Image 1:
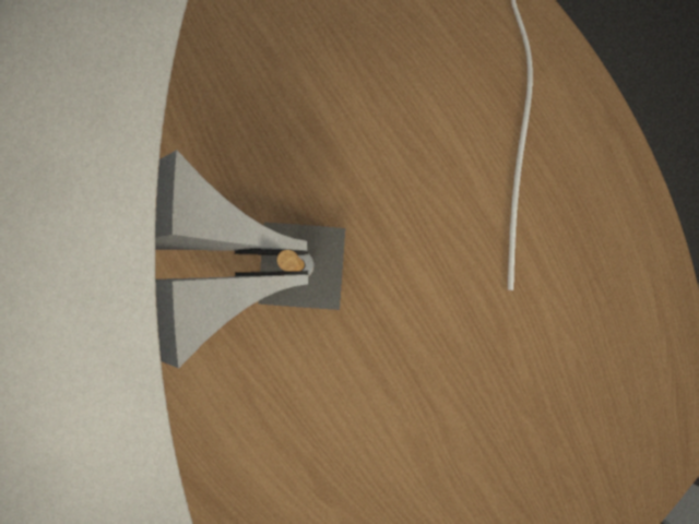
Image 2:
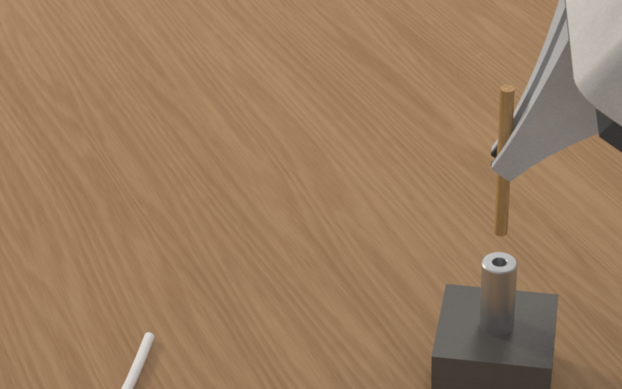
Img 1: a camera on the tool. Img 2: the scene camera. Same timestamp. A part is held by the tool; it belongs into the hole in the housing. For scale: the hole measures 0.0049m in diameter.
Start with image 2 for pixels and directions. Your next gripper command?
It's lined up and straight, so slide it straight in.
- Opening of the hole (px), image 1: (299, 265)
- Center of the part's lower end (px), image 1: (298, 264)
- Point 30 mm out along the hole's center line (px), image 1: (295, 263)
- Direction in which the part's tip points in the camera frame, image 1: [-0.11, 0.01, 0.99]
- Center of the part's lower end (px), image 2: (500, 232)
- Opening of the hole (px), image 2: (499, 262)
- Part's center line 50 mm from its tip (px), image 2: (506, 97)
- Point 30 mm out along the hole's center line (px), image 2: (503, 185)
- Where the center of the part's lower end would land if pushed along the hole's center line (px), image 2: (499, 261)
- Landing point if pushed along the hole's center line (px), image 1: (299, 265)
